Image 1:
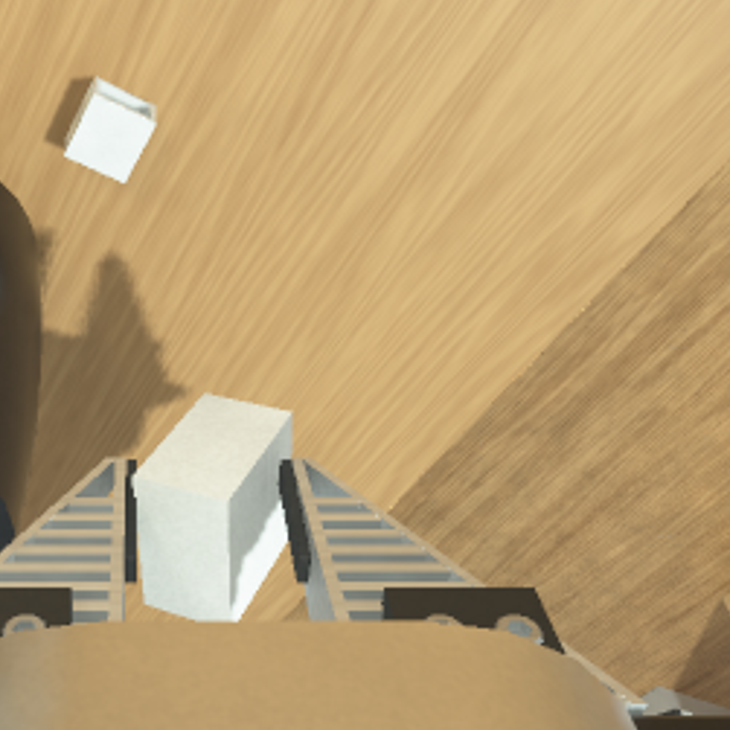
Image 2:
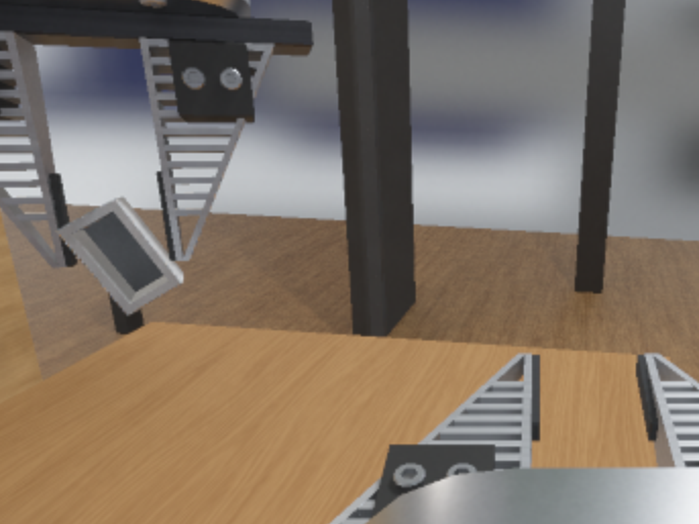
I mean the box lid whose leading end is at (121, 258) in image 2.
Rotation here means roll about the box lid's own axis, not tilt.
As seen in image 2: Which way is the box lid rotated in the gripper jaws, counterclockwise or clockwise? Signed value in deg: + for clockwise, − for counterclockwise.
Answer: -28
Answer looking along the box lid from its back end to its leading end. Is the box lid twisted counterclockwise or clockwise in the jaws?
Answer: clockwise
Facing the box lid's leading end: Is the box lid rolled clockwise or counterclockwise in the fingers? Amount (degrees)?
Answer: 28° counterclockwise
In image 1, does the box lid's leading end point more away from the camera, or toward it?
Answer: away
